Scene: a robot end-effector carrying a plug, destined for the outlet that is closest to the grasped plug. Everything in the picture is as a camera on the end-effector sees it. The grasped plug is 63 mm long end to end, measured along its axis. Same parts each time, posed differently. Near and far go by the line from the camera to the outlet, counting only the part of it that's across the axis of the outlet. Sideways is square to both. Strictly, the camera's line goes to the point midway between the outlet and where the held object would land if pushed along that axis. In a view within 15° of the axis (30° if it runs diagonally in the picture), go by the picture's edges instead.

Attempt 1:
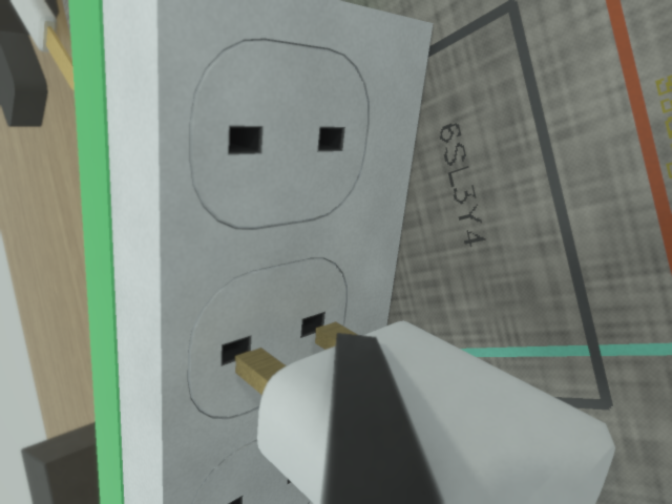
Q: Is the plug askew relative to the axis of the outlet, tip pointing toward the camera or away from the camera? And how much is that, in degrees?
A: 0°
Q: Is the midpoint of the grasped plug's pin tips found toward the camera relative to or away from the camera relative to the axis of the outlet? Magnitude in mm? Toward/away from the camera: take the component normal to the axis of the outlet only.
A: 0 mm
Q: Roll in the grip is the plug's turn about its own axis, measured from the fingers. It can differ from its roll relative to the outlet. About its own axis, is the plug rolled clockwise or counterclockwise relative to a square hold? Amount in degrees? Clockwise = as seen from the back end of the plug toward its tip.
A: 0°
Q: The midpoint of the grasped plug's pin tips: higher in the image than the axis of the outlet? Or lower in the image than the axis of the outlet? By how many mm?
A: 0 mm
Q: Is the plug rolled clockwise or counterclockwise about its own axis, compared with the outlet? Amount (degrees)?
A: 0°
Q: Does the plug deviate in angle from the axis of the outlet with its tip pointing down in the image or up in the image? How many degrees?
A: 0°

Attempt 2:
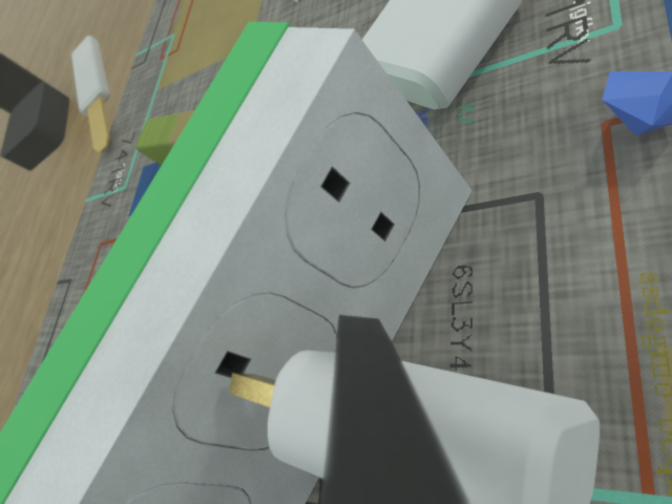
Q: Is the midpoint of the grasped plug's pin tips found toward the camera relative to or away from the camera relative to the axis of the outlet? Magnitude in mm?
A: 0 mm
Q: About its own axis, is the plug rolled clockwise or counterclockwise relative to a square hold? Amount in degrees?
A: clockwise, 24°
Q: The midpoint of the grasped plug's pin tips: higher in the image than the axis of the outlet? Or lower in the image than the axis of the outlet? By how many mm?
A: 0 mm
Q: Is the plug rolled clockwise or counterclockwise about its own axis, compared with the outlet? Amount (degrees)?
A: counterclockwise, 10°
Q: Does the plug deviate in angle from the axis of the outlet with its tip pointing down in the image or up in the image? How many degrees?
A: down, 16°

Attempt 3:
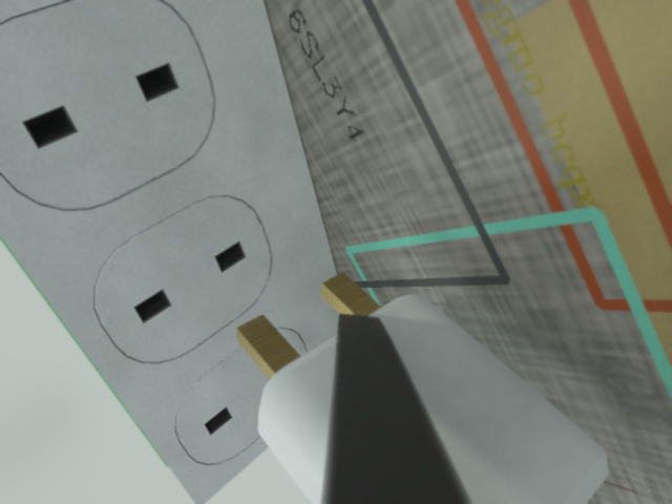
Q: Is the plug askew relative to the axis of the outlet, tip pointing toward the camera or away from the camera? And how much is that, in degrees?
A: toward, 15°
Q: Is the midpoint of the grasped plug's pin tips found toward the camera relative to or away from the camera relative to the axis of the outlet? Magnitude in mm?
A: away, 4 mm
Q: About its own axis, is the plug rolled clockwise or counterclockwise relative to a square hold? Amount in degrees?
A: counterclockwise, 15°
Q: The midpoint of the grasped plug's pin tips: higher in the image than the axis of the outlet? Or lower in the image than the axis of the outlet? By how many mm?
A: higher, 9 mm
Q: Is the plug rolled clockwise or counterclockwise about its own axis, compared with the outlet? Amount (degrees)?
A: clockwise, 10°
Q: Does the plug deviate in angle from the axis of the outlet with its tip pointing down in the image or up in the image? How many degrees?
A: up, 10°

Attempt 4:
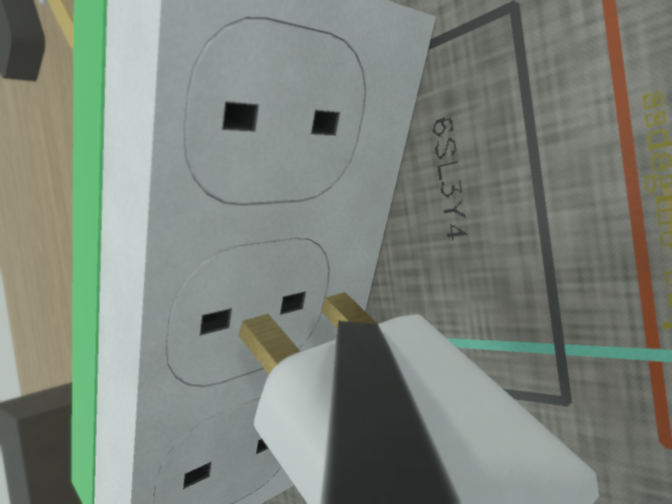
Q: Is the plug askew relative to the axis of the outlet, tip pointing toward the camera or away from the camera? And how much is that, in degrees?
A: toward, 7°
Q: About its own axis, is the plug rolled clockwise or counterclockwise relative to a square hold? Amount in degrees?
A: 0°
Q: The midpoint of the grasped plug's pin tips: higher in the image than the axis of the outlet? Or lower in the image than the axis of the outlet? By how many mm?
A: higher, 5 mm
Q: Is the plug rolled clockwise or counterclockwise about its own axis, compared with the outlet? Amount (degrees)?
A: counterclockwise, 2°
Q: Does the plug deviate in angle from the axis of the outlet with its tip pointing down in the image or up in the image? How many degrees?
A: up, 9°

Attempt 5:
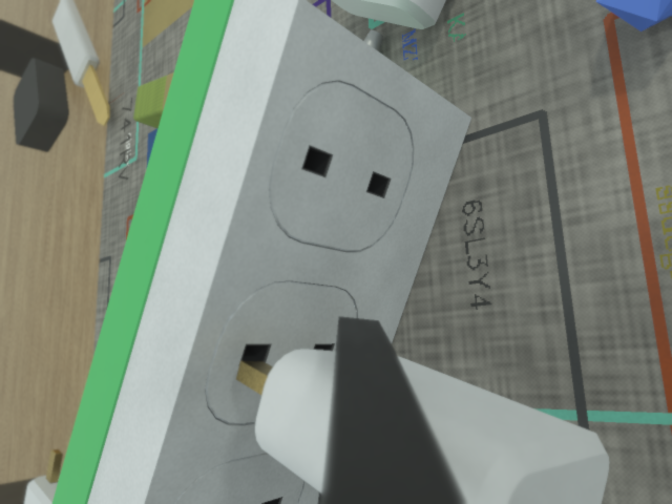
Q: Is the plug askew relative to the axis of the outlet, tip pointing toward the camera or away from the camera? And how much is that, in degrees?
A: away, 7°
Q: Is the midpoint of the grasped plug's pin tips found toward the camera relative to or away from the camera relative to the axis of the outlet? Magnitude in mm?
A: toward, 2 mm
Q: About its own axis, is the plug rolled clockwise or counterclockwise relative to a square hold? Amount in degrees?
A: clockwise, 20°
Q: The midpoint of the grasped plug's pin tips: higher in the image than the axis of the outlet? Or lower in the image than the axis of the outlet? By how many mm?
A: lower, 4 mm
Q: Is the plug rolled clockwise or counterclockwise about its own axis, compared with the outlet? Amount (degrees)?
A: clockwise, 3°
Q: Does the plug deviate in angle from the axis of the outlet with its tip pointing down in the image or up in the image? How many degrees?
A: down, 6°

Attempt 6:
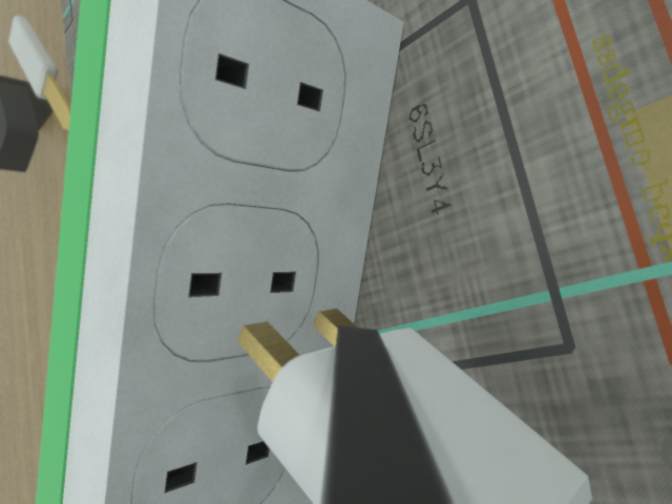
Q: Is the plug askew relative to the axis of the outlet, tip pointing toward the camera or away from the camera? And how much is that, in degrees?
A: toward, 12°
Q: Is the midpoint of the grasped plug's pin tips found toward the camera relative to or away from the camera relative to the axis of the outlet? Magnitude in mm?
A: away, 5 mm
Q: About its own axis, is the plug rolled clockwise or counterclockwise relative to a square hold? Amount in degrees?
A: clockwise, 9°
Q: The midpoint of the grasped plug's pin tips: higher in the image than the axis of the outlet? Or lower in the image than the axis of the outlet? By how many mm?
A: lower, 4 mm
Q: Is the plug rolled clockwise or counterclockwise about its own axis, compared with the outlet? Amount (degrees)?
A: counterclockwise, 2°
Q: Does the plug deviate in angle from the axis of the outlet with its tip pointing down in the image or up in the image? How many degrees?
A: up, 18°

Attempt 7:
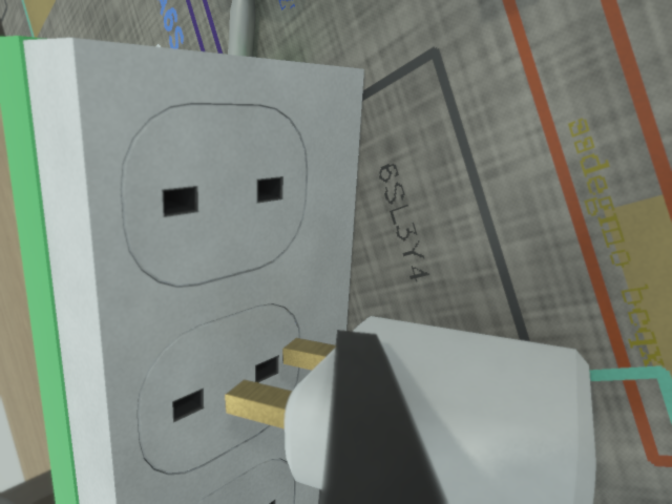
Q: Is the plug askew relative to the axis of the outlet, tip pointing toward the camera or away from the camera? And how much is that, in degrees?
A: toward, 10°
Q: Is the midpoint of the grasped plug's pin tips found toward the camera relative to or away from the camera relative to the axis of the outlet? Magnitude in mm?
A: toward, 5 mm
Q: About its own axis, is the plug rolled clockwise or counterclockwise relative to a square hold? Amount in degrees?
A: clockwise, 2°
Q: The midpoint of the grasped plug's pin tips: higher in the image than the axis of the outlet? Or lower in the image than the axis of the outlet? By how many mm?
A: higher, 7 mm
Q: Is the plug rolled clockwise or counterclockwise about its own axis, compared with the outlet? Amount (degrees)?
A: clockwise, 1°
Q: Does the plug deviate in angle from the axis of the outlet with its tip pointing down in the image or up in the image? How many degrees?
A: down, 16°

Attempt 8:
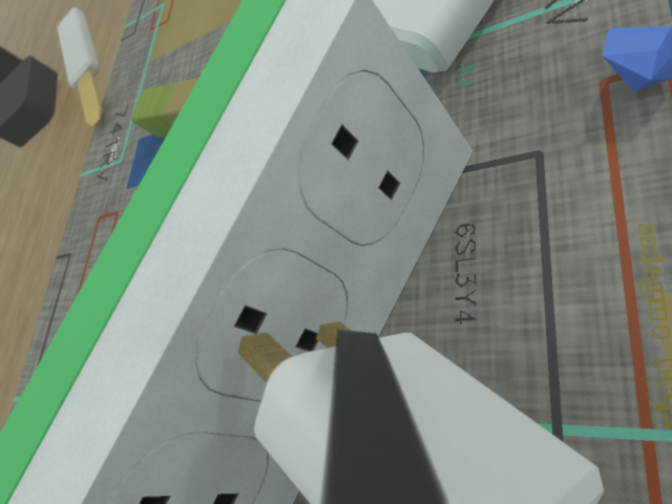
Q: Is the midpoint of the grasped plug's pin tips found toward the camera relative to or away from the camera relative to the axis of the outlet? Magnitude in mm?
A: toward, 4 mm
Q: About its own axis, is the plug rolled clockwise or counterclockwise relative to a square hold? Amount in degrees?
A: clockwise, 9°
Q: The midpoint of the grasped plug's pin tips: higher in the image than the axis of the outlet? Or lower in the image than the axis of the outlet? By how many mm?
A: higher, 1 mm
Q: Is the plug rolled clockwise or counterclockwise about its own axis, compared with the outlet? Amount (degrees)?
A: counterclockwise, 23°
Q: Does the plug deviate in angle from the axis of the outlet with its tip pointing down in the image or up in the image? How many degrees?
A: up, 7°
